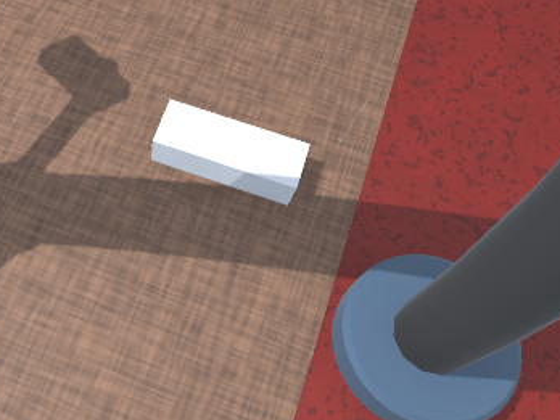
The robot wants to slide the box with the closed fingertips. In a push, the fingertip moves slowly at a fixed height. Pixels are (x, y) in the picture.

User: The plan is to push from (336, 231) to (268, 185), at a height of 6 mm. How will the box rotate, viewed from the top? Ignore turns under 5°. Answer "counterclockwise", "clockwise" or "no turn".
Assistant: no turn

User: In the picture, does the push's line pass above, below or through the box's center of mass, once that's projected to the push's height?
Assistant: Through it

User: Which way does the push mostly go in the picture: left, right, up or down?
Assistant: left
